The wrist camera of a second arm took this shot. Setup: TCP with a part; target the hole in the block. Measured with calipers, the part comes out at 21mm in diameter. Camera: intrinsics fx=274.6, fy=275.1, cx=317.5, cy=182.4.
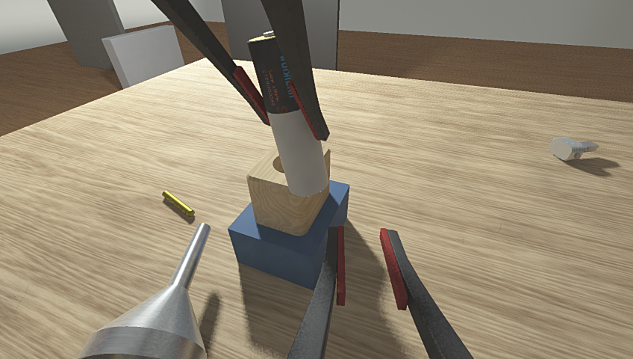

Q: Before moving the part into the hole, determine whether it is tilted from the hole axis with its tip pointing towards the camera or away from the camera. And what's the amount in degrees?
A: 6.0° towards

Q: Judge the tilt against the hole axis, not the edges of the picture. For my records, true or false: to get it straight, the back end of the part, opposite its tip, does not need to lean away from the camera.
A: True

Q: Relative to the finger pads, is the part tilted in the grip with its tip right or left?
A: right

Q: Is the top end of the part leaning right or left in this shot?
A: Left.

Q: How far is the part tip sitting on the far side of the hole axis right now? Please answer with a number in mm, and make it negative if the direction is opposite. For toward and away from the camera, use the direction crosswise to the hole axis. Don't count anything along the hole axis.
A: -30

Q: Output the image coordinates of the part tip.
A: (308, 184)

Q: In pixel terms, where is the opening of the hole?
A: (291, 162)

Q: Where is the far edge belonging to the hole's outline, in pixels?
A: (291, 152)

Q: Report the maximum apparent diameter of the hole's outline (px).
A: 38

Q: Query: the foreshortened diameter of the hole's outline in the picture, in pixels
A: 21

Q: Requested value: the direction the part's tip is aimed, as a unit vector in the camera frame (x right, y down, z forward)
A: [0.18, 0.82, 0.54]

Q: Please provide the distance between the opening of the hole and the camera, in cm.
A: 17.1 cm

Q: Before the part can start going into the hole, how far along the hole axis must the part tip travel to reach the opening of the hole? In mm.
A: 6 mm

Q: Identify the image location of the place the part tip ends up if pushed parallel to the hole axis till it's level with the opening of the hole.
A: (309, 193)

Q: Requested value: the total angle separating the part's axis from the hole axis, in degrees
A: 11.3
